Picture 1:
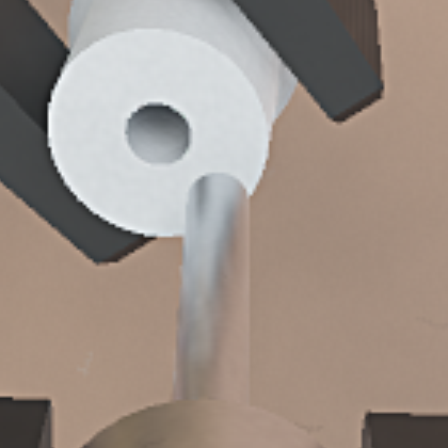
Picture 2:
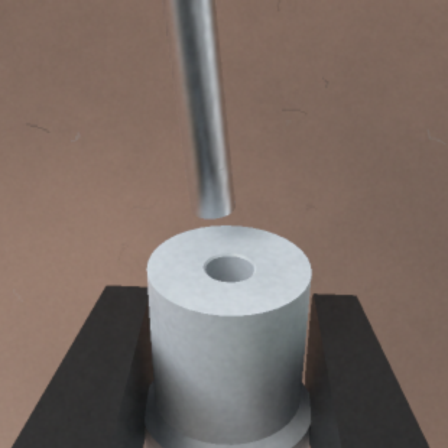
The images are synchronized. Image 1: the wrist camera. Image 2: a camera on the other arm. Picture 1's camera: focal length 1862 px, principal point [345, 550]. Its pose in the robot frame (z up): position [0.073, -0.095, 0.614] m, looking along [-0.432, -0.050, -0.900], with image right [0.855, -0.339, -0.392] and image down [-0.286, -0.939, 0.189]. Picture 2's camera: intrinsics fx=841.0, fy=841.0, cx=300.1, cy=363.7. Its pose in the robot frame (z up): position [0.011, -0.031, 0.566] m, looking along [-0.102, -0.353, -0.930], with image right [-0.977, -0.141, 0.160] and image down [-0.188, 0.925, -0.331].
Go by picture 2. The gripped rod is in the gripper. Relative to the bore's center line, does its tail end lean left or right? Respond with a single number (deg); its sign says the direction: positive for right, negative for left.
-6
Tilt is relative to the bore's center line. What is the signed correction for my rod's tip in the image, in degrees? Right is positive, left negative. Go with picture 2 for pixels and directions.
-6°
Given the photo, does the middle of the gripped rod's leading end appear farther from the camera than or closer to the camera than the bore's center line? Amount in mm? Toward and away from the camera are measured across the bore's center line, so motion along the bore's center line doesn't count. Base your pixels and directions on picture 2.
5.6 mm farther
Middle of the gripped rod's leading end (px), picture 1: [217, 202]
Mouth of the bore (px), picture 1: [157, 136]
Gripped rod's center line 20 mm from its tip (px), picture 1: [213, 321]
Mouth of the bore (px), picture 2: [229, 267]
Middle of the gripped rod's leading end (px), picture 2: [213, 207]
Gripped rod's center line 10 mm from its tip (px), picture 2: [201, 113]
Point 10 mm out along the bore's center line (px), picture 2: [231, 175]
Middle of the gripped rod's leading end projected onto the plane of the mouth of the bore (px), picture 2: [213, 237]
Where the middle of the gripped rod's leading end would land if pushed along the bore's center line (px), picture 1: [222, 181]
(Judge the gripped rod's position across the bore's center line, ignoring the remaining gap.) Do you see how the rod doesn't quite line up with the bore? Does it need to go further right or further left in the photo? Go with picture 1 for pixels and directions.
It needs to go further left.
